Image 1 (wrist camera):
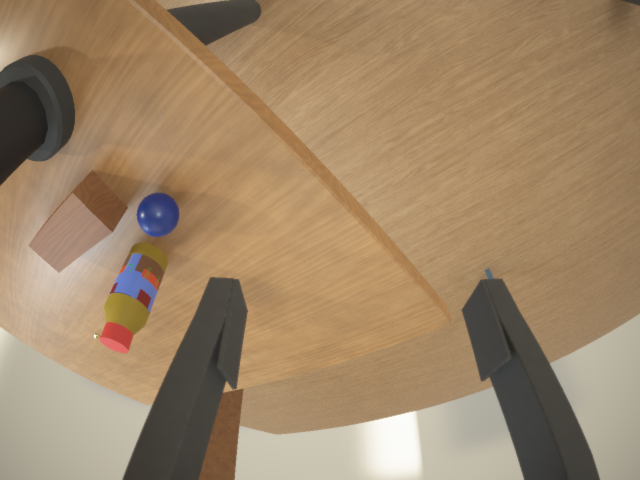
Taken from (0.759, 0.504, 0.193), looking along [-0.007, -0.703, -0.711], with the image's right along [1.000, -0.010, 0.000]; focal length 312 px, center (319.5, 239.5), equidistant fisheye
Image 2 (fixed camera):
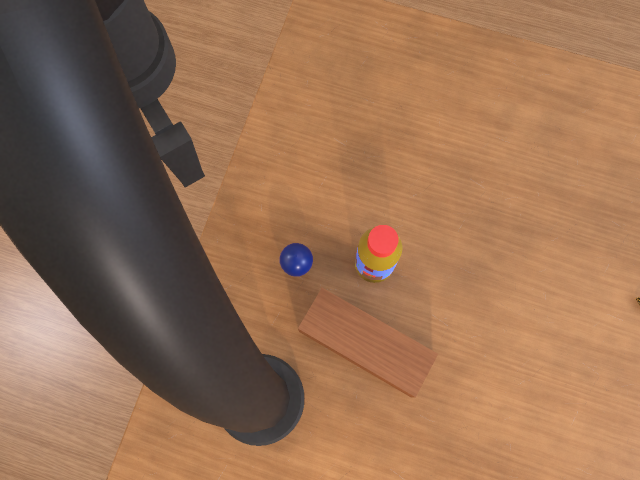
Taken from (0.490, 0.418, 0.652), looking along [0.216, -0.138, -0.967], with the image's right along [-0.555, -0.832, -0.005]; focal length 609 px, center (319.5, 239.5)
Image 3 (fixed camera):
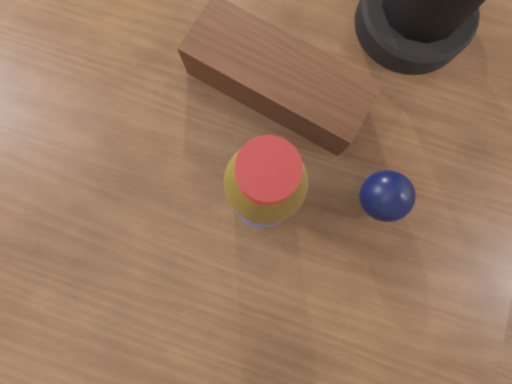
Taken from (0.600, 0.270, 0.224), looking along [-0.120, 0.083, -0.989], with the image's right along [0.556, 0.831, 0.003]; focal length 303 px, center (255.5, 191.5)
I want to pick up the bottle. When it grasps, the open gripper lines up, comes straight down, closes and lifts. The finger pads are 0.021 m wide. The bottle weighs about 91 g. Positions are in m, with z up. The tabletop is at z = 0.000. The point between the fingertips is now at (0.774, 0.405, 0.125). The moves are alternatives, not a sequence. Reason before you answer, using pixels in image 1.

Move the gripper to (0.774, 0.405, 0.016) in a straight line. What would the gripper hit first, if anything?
Path of the gripper's tip: (363, 297) to (345, 155)
Height above the table: 0.125 m to 0.016 m
Nothing is in the way.
Answer: Nothing

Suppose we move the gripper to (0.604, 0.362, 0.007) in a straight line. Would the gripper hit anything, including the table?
Path of the gripper's tip: (363, 297) to (140, 206)
Height above the table: 0.125 m to 0.007 m
After 0.169 m, a finger hits the block at (106, 226).
Answer: Yes.

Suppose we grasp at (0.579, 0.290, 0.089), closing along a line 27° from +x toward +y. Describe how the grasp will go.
Open fingertips: (97, 337) and (144, 323)
Their height above the table: 0.089 m
Way in: clear.
The fingers overlap it by 0.014 m from their tips.
Width at the pads: 0.027 m
Once gripped, the pads press on it head-on.
Weight: about 91 g
Center of mass: (134, 292), 0.000 m horizontally from the middle of where it's gripped
The pads can hold that.
Answer: It's held firmly, and lifts cleanly.

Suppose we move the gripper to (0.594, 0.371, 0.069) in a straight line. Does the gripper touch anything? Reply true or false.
Path of the gripper's tip: (363, 297) to (93, 251)
Height above the table: 0.125 m to 0.069 m
Nothing is in the way.
Answer: false

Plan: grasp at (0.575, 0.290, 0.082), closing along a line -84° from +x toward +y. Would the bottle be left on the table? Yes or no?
Open fingertips: (87, 293) and (143, 348)
Their height above the table: 0.082 m
Way in: clear.
The fingers overlap it by 0.021 m from their tips.
Width at the pads: 0.031 m
Once gripped, the pads press on it about 30° from head-on.
Weight: about 91 g
Center of mass: (134, 292), 0.005 m horizontally from the middle of where it's gripped
The pads can hold that.
Answer: No
